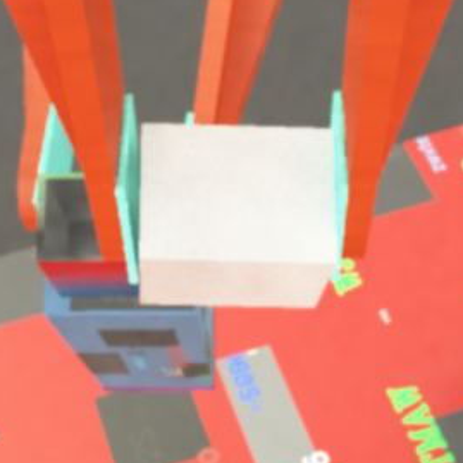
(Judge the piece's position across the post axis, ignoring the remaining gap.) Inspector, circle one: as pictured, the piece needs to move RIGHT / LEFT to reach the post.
Left
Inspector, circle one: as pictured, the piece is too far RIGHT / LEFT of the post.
Right
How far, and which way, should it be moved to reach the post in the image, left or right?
17 mm left
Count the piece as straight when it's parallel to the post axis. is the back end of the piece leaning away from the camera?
yes
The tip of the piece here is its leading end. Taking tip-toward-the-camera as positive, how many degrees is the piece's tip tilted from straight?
2 degrees
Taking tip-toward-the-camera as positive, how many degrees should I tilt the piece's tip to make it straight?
-2 degrees
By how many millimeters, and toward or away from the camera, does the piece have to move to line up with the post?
12 mm away from the camera.
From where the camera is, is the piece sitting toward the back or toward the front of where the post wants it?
front
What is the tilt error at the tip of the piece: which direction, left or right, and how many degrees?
Left, 6°
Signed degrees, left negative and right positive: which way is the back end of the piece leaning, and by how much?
+6°
